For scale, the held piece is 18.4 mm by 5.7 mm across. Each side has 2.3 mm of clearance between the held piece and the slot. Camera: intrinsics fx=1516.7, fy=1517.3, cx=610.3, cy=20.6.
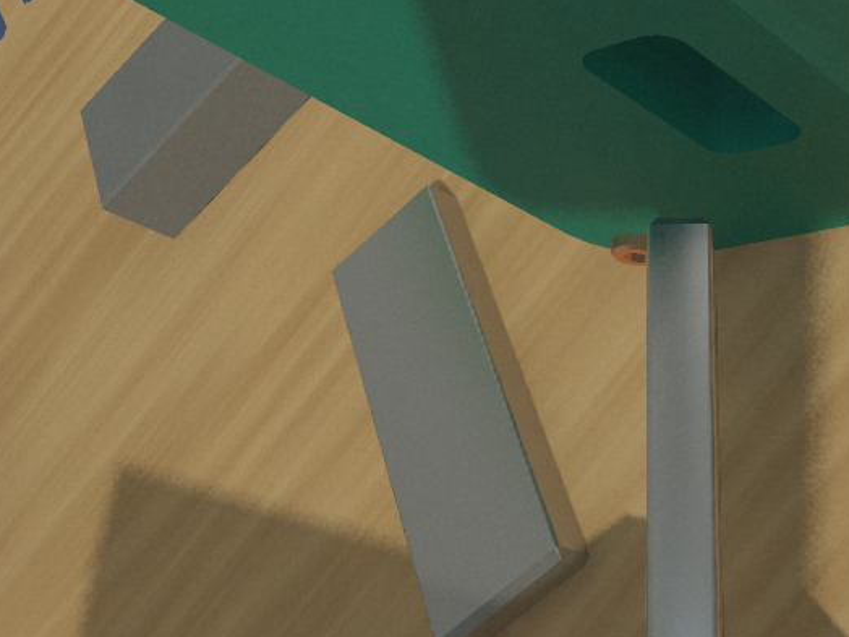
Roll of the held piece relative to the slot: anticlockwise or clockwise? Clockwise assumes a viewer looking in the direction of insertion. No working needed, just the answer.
Clockwise

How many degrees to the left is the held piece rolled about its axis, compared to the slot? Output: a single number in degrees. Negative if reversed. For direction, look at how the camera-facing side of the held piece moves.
-32.4

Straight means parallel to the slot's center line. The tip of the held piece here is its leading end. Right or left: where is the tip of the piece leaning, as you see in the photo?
left

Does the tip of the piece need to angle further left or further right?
Further right

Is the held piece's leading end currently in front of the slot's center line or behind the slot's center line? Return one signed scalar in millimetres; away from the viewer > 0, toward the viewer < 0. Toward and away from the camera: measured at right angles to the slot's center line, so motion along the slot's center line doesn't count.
14.1
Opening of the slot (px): (695, 98)
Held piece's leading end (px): (683, 252)
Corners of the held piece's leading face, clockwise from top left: (655, 217), (703, 216), (708, 284), (665, 285)
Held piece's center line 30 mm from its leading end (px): (686, 593)
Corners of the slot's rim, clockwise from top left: (568, 57), (666, 28), (813, 136), (719, 157)
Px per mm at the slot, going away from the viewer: 5.1
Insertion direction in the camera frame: [0.08, -0.87, 0.49]
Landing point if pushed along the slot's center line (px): (688, 163)
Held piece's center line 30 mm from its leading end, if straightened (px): (662, 593)
